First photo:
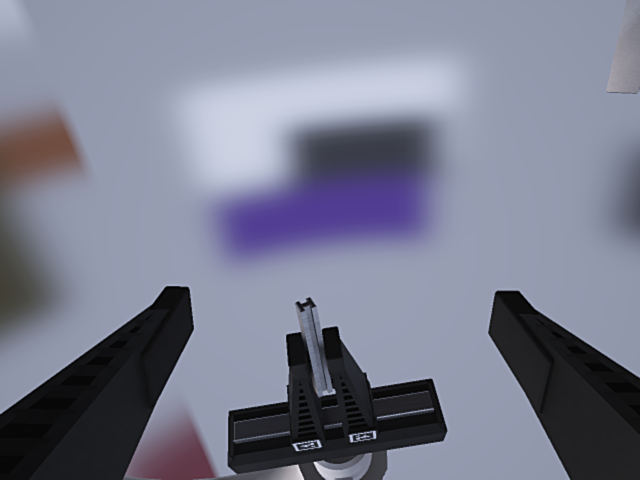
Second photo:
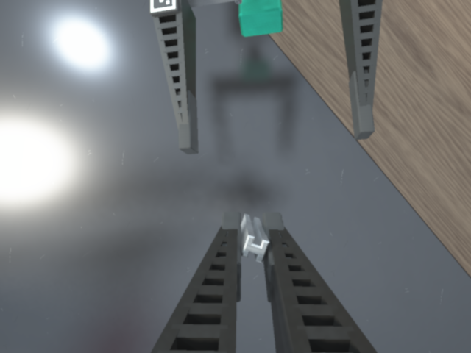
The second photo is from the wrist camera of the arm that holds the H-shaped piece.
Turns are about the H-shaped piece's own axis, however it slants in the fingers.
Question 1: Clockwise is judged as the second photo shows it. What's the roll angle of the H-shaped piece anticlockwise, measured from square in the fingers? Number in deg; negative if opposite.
-18
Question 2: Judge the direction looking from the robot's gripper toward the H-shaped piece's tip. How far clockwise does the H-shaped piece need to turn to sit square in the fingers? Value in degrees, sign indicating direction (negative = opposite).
-18
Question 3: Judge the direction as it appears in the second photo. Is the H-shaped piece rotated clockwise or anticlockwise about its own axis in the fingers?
clockwise
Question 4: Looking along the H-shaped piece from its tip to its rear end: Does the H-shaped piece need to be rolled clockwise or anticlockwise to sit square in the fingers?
clockwise
